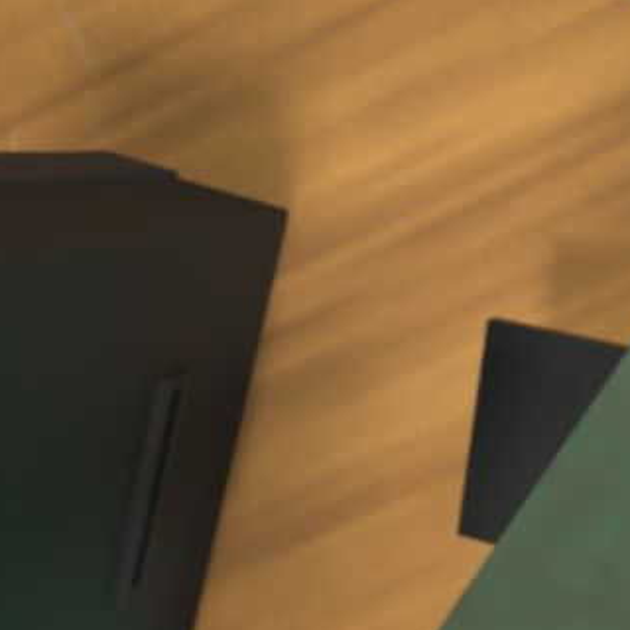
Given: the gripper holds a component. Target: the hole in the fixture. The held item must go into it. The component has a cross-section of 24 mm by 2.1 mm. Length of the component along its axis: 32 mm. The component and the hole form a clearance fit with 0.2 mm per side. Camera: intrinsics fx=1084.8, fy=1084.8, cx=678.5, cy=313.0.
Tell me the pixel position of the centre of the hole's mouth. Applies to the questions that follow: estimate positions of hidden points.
(157, 490)
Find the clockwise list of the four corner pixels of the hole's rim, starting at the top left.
(174, 392), (185, 387), (142, 583), (130, 592)
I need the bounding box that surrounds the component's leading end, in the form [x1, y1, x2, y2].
[455, 316, 495, 534]
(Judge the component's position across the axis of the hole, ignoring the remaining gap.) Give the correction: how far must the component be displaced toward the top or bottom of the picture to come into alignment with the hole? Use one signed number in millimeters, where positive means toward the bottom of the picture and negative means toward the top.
+16.1 mm
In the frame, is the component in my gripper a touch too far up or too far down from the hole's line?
up
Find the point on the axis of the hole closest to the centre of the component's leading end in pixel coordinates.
(442, 571)
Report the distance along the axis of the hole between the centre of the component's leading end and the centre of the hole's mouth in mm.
33.5 mm
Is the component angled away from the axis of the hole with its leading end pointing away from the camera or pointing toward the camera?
away
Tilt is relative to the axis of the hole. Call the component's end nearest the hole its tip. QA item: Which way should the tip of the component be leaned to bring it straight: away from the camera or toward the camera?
The tip should be leaned 17° toward the camera.
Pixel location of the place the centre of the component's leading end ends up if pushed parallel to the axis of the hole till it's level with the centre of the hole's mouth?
(174, 339)
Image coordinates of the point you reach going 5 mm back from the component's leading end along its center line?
(517, 436)
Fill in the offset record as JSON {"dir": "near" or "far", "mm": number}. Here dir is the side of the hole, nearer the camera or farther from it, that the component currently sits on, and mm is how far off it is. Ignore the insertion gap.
{"dir": "near", "mm": 10.9}
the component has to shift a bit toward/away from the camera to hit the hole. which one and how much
away, 10.9 mm
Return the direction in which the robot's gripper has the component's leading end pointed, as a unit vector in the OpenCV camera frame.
[-0.94, -0.20, 0.27]
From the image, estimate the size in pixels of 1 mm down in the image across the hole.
9.2
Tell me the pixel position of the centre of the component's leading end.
(475, 426)
